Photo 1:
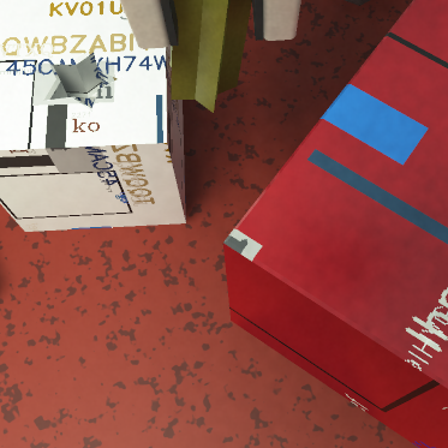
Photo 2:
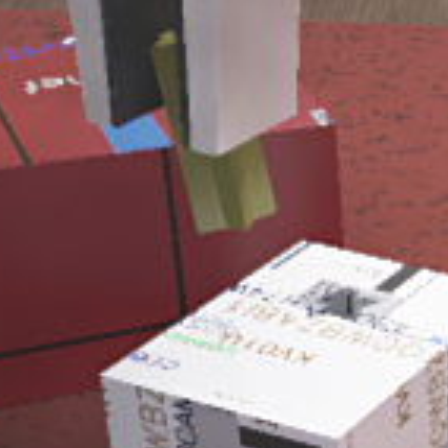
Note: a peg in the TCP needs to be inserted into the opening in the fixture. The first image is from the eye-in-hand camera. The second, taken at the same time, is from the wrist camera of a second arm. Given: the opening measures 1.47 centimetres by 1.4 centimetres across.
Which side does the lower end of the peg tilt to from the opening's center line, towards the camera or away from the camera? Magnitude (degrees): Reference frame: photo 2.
Towards, 4 degrees
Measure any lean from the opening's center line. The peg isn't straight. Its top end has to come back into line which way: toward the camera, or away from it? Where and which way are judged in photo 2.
toward
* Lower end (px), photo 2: (234, 218)
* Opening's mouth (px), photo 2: (337, 301)
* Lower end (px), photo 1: (200, 84)
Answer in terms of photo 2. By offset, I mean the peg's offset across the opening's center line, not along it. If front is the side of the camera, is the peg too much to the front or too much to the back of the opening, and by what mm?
Too much to the back, 21 mm.
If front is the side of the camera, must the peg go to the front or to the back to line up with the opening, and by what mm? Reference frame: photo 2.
To the front, 21 mm.
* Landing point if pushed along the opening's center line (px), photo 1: (203, 105)
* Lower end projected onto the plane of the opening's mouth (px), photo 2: (237, 251)
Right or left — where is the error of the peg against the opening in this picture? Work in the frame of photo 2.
Left
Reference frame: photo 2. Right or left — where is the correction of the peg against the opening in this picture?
Right
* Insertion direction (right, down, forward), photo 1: [-0.03, 0.33, 0.94]
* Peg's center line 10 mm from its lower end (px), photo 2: (220, 165)
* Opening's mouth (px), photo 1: (80, 78)
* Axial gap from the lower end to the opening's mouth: 6 mm
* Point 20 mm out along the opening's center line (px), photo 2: (330, 194)
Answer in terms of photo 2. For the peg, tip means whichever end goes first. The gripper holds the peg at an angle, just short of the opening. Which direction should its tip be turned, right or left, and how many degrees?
Left, 8 degrees
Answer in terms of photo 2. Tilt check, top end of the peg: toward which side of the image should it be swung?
Right
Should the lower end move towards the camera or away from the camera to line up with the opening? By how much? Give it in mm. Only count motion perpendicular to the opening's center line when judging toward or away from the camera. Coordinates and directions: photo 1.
Away, 13 mm
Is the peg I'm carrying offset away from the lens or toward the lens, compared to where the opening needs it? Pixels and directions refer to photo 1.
It's offset toward the lens.
